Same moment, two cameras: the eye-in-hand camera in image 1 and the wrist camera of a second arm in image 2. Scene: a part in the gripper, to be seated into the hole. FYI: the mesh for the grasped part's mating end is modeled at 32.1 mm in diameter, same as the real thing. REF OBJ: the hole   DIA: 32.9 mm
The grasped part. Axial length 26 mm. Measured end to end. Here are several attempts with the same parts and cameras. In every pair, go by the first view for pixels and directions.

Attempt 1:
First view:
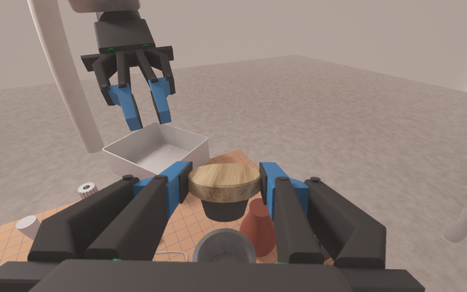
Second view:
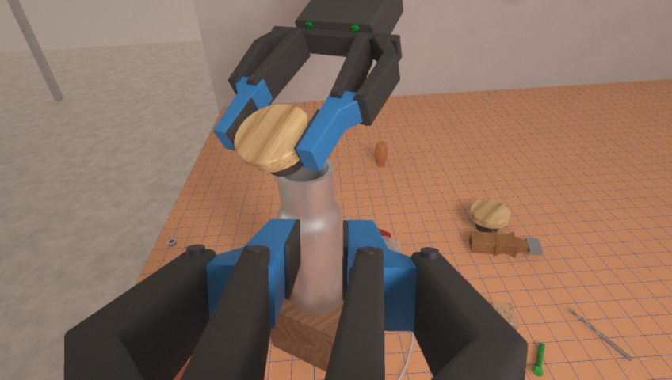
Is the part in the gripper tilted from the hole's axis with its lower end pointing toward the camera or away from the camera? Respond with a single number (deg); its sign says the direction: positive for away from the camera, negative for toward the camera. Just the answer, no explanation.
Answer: -23
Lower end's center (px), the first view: x=224, y=211
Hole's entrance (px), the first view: x=224, y=256

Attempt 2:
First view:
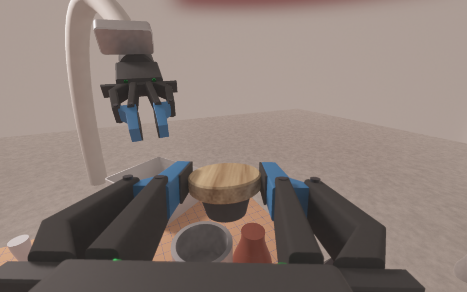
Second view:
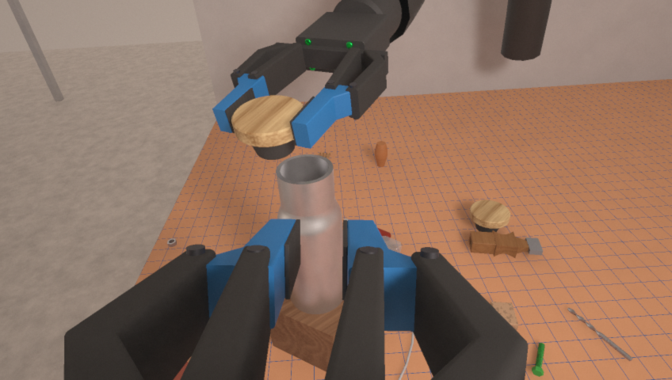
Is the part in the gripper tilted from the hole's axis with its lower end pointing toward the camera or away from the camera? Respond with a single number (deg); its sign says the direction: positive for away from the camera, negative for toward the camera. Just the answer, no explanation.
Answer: -8
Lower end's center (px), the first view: x=226, y=211
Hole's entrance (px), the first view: x=202, y=241
